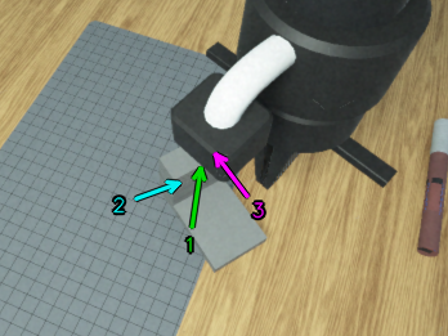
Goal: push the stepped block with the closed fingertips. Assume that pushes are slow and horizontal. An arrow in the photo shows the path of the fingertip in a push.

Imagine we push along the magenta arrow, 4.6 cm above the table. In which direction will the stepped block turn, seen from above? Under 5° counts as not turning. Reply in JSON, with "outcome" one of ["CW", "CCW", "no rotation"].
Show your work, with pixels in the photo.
The push goes from [247, 196] to [215, 154].
In the photo, it goes mostly up.
The center of mass is at [200, 187]. Projected to the push's height, it's at [202, 174].
The push's line passes right of the center of mass.
Pushing up, right of the center of mass, turns it counterclockwise.
Answer: {"outcome": "CCW"}
